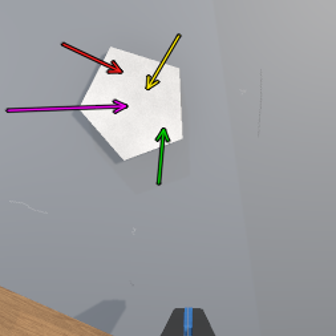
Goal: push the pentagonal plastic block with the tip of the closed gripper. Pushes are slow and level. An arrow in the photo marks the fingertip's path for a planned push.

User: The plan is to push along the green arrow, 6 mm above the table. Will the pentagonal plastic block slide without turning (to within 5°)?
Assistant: No
